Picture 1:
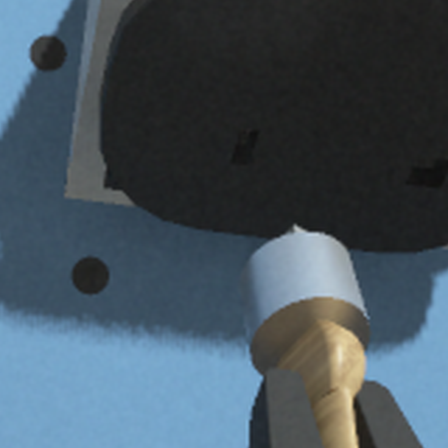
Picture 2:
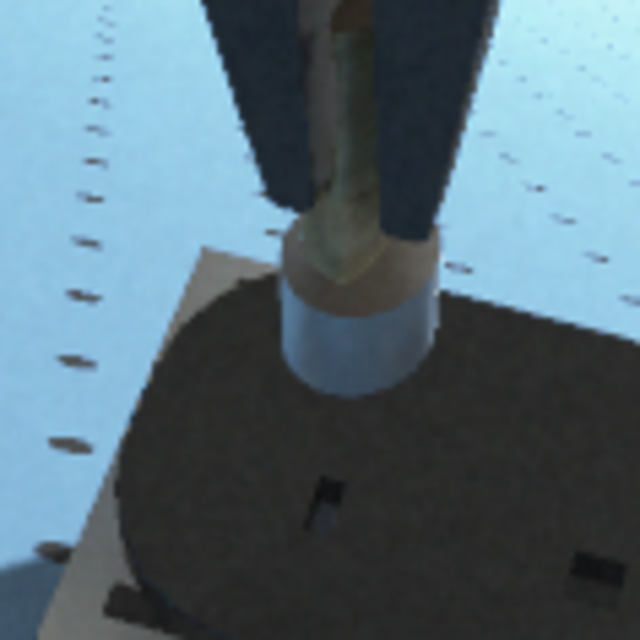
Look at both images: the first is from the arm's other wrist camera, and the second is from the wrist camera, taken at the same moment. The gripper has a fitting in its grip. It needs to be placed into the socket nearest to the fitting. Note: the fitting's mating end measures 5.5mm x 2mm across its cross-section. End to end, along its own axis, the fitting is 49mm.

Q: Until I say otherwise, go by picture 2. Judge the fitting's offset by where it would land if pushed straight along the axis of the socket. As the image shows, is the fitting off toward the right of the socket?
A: Yes
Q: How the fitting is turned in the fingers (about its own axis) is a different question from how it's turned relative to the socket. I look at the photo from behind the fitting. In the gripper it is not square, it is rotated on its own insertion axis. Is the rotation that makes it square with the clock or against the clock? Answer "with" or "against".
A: against
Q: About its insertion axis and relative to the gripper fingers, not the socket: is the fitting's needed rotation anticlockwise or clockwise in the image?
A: anticlockwise
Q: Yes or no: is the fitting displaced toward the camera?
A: No
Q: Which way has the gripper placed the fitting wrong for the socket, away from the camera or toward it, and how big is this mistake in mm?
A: Away from the camera, 1 mm.
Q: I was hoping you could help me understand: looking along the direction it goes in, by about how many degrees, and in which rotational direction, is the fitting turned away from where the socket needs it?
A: 22° clockwise
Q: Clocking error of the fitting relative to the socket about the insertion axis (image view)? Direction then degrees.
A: CW 22 deg
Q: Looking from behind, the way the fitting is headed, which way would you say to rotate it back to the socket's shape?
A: Counterclockwise.
